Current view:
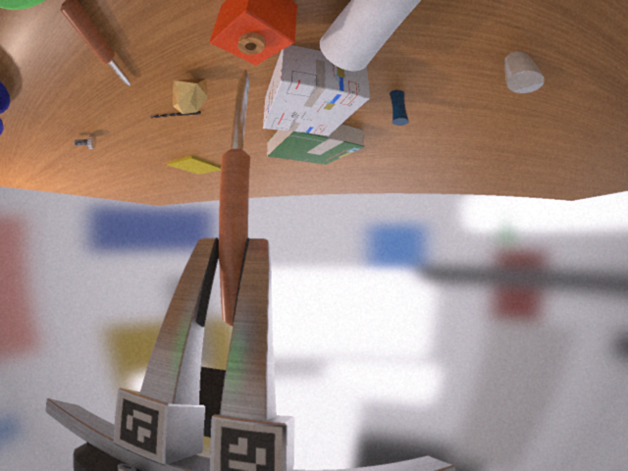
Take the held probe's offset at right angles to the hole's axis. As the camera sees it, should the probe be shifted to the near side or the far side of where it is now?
the far side
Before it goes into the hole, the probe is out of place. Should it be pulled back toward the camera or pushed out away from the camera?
Pushed out
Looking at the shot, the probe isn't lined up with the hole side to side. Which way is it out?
Left
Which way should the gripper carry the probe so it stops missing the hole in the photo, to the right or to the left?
It should carry it to the right.
